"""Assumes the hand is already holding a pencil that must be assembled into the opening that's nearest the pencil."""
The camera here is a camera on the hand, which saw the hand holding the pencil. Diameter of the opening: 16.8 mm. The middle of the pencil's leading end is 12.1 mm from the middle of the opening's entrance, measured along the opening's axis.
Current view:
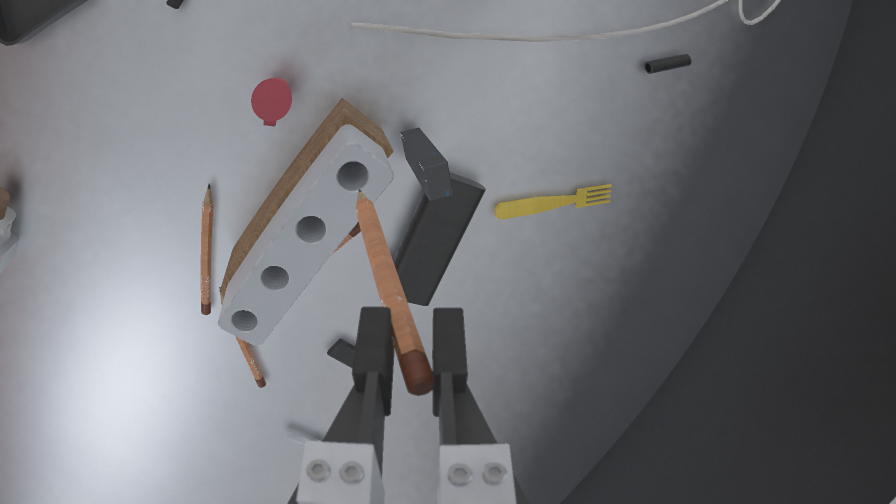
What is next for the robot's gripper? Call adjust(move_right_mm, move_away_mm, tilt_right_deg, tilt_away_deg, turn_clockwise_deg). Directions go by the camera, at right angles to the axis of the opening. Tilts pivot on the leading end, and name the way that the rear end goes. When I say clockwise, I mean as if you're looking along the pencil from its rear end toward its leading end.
adjust(-1.9, -3.3, -2, -8, 0)
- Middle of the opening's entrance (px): (353,176)
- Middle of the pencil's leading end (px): (359,190)
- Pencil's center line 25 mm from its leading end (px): (367,215)
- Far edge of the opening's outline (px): (356,191)
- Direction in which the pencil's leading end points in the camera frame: [-0.30, -0.59, 0.75]
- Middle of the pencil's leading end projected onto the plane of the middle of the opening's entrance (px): (357,181)
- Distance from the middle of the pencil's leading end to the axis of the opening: 4 mm
